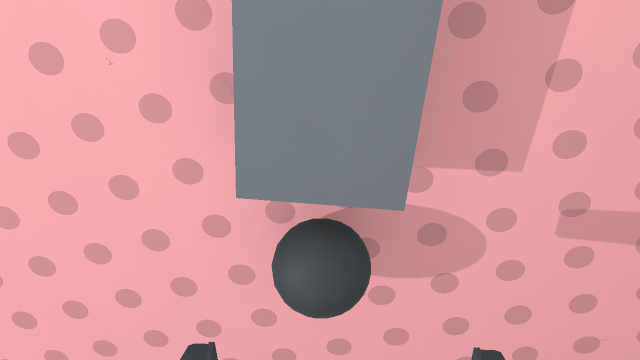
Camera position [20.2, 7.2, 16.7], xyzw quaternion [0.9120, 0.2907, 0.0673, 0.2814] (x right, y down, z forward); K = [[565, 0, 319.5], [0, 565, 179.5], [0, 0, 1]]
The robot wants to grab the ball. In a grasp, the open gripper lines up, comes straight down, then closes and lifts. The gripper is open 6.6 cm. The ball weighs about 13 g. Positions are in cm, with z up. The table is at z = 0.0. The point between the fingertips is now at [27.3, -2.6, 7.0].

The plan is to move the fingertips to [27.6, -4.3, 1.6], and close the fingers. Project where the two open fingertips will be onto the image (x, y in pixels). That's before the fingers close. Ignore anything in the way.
[231, 264] and [415, 267]

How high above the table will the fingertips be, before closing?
1.6 cm

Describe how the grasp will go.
It's held firmly, and lifts cleanly.
